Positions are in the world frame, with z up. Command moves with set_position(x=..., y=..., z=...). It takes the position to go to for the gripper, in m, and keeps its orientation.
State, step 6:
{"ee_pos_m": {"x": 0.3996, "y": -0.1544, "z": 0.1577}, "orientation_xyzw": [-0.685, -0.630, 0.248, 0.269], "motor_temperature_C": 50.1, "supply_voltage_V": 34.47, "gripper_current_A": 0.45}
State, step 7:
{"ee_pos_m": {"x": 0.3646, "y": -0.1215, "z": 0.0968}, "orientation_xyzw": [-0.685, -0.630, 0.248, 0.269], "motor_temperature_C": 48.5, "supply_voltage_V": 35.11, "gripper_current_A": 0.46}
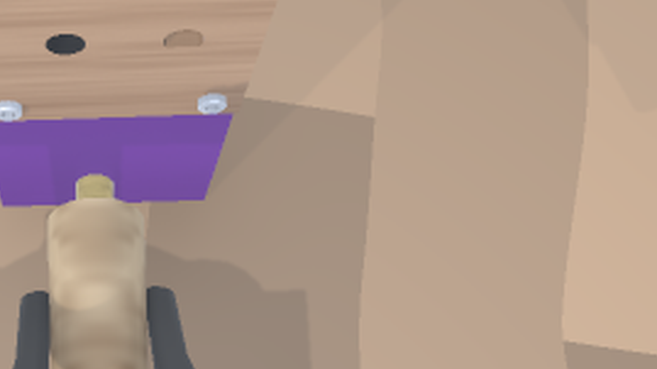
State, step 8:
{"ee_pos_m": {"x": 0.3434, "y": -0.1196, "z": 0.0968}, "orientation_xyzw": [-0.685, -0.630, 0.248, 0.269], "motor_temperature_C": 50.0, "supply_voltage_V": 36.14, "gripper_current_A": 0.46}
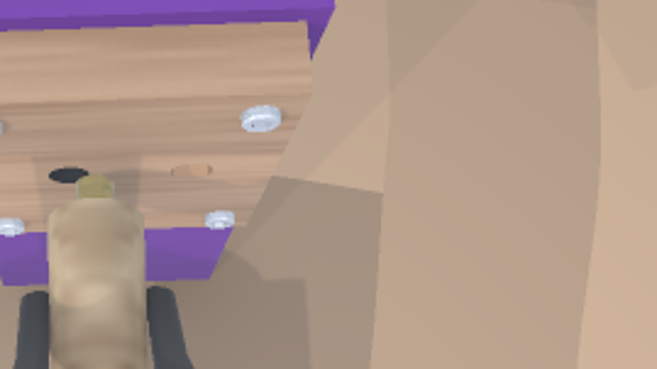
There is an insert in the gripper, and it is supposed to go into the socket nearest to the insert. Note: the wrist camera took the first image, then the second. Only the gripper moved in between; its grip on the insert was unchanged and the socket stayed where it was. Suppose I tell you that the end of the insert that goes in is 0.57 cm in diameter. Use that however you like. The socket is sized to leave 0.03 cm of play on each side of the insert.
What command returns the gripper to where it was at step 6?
set_position(x=0.3996, y=-0.1544, z=0.1577)
